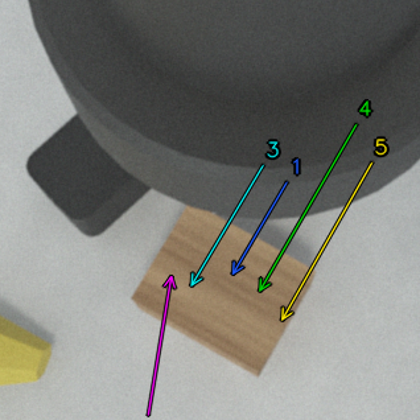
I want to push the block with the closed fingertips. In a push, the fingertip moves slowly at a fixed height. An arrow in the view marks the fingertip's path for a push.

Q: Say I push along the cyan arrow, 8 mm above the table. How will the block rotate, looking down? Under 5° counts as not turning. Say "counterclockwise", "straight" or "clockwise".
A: counterclockwise
